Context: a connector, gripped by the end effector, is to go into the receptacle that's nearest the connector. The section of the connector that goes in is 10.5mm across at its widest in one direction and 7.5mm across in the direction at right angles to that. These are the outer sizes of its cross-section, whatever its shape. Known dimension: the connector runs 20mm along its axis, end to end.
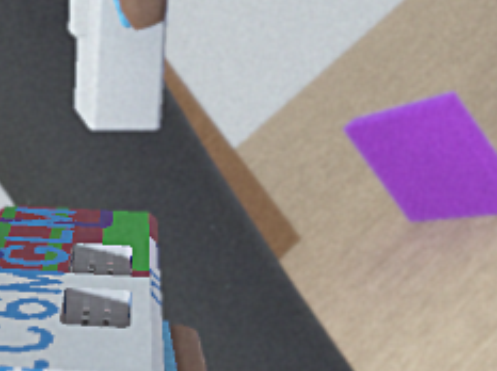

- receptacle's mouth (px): (96, 306)
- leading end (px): (116, 119)
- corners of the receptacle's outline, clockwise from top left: (65, 286), (131, 290), (130, 328), (58, 324)
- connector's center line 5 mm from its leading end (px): (118, 73)
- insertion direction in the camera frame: [-0.03, 0.93, 0.38]
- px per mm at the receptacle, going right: 8.5
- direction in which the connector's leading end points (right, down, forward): [-0.03, 0.93, 0.37]
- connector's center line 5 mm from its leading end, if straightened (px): (118, 73)
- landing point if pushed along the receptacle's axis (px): (105, 313)

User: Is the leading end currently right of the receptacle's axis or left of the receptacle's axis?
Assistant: right

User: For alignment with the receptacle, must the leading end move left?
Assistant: yes

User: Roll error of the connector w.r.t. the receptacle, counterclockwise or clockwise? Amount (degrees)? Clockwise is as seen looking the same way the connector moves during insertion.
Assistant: 12 degrees counterclockwise
